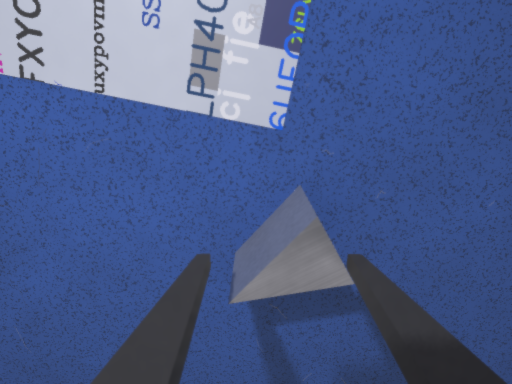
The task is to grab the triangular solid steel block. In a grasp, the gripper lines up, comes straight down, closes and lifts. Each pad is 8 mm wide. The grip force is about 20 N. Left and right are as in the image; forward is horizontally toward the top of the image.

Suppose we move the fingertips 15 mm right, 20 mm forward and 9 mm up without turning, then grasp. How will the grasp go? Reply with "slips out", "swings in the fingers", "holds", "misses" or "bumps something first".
misses
